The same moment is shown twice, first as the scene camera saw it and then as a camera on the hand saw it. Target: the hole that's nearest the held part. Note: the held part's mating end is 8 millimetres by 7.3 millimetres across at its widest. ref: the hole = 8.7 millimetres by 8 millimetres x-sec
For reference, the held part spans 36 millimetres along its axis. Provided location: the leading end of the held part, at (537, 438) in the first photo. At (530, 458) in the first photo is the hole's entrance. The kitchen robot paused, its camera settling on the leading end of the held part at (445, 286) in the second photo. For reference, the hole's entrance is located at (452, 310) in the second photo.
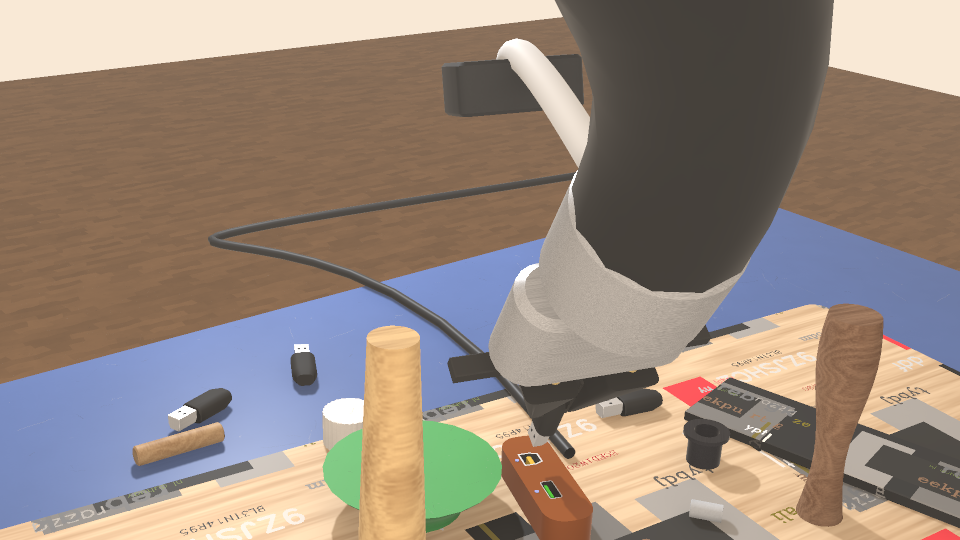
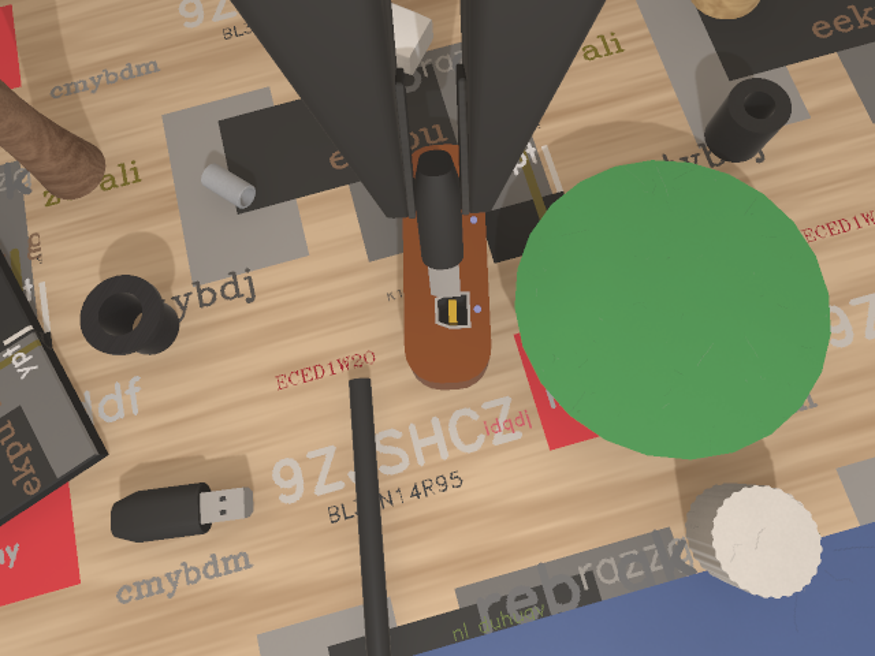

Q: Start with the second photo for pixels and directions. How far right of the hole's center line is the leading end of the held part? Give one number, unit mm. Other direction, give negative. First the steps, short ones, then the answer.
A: Tip at (445, 286), hole at (452, 310)
Gap along the axis ≈ 12.4 mm
Pushed straight in, it lands at (446, 300)
Its miss has a component of 5.1 px left
Scale that way ≈ 3.67 px/mm
Offset = 5.1 / 3.67 = 1.4 mm
Answer: -1.4

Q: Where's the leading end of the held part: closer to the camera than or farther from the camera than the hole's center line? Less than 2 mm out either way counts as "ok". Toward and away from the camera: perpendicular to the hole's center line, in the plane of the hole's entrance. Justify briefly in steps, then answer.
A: The second photo: tip at (445, 286), hole at (452, 310)
The first photo: tip at (537, 438), hole at (530, 458)
Let g be the gap along the axis, d the offset away from the second photo's camera, and s the offset to the right in the second photo
s ≈ -1.4 mm
In the second photo it looks 6.1 mm out along the axis: 0.26 g + 0.97 d + 0.02 s = 6.1
In the first photo it looks 9.4 mm out along the axis: 0.84 g - 0.49 d - 0.23 s = 9.4
Solving: g = 12.5 mm, d = 3.0 mm
Answer: Farther

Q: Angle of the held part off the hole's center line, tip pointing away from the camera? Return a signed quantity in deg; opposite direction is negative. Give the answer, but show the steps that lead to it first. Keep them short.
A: If it were straight, the held part would be seen about 17° from end-on
It's seen about 45° from end-on
Its top leans 45 - 17 = 28° farther from the camera, so its tip points closer to the camera
Answer: -28

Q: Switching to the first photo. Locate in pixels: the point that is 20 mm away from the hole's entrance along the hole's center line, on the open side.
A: (533, 421)

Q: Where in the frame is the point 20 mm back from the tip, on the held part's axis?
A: (547, 414)

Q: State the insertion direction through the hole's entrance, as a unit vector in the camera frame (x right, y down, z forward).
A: [-0.04, 0.92, 0.39]

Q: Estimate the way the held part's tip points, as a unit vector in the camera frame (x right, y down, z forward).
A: [-0.19, 0.64, 0.74]

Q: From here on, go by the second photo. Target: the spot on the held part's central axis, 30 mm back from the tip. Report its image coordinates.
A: (437, 187)

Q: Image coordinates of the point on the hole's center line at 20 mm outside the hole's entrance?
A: (451, 288)

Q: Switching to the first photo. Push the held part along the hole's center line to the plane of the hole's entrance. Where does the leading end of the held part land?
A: (536, 461)

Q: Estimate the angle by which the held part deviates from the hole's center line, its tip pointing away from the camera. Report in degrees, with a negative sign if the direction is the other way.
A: +25

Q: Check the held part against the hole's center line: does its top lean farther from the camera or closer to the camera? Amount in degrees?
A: Closer, 25°
